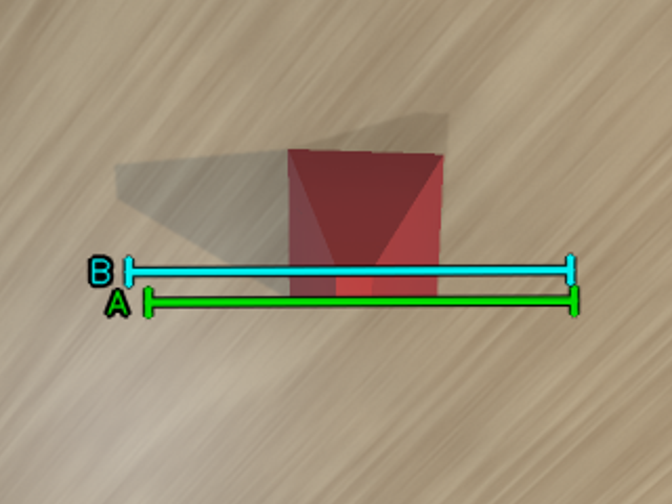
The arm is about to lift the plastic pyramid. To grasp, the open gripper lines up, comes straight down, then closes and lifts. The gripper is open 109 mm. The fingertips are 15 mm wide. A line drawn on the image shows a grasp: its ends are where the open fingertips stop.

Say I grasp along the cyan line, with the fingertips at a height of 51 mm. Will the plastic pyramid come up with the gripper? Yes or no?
Yes
